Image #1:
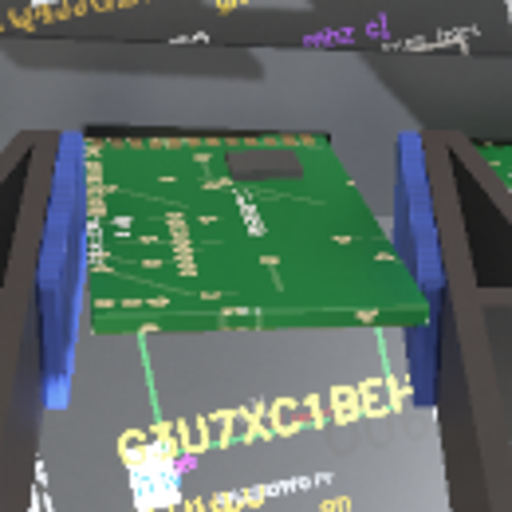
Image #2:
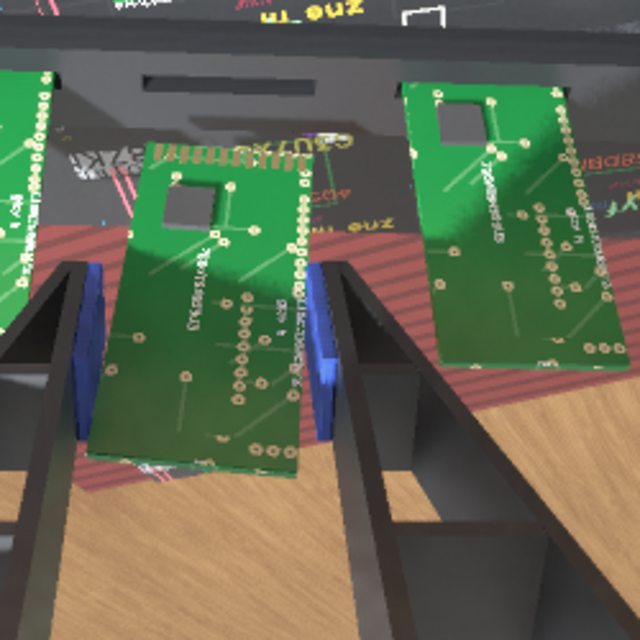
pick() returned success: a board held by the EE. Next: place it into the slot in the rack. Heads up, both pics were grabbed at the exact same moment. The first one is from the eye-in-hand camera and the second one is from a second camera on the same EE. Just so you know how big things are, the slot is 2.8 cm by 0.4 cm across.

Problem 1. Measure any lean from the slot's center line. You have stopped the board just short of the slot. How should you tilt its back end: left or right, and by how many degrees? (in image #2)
Right, 5.4°
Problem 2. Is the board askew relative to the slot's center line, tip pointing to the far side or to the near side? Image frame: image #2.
far side
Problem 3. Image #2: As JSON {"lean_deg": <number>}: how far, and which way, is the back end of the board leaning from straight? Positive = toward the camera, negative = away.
{"lean_deg": 7.7}
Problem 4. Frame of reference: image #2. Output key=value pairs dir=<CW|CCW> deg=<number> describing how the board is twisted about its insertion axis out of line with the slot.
dir=CCW deg=2.3
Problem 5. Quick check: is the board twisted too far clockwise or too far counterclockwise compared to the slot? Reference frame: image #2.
counterclockwise
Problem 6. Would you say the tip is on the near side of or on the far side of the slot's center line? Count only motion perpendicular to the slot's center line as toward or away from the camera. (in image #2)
far side
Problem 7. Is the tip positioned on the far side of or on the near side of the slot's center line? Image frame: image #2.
far side
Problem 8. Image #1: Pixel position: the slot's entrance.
(205, 145)
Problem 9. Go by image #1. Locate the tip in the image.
(203, 144)
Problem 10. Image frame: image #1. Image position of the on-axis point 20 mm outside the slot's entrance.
(202, 167)
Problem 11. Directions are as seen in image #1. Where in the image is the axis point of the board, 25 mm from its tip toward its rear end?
(225, 210)
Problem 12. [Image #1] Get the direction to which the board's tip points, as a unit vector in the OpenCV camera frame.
[-0.10, -0.14, 0.98]
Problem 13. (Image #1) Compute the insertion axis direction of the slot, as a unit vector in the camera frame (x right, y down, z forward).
[0.00, -0.01, 1.00]
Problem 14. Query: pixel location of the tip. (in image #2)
(229, 151)
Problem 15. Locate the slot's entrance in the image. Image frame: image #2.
(229, 85)
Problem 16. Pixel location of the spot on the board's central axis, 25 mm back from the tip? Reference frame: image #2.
(214, 274)
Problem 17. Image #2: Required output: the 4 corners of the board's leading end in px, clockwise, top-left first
(147, 141), (313, 153), (312, 161), (147, 148)
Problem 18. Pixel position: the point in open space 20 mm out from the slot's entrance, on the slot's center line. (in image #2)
(230, 185)
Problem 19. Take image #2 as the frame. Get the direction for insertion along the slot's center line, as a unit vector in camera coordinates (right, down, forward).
[0.00, -0.78, 0.62]
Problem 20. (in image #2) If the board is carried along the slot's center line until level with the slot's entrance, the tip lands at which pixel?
(229, 91)
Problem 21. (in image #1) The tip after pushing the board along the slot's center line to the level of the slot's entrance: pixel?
(205, 132)
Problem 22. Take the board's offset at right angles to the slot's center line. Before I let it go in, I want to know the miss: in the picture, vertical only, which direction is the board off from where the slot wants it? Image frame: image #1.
Up
